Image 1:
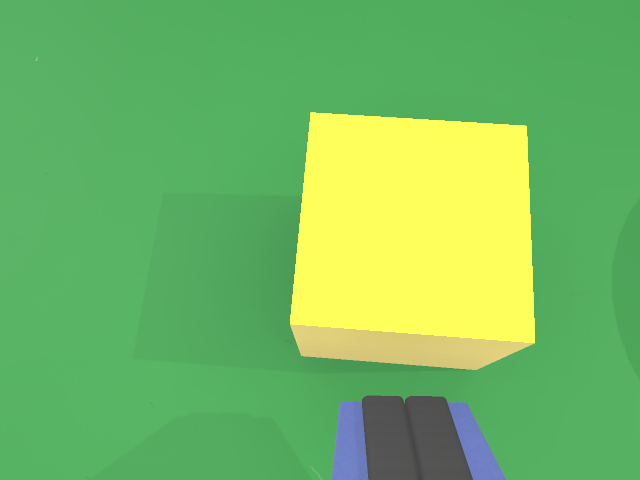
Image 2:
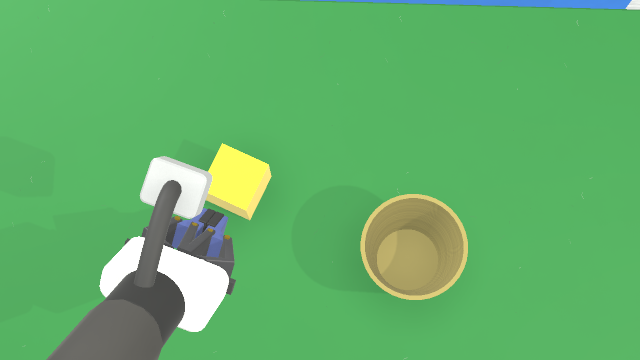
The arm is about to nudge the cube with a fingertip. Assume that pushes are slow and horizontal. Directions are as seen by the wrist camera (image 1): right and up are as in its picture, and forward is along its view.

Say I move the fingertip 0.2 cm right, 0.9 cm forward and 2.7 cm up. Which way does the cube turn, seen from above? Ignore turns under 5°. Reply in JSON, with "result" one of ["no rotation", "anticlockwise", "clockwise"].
{"result": "no rotation"}

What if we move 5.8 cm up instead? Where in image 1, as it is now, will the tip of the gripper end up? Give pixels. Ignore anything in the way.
(401, 140)

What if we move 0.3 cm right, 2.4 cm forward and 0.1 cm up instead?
(399, 408)

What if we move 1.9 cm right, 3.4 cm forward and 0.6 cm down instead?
(460, 427)
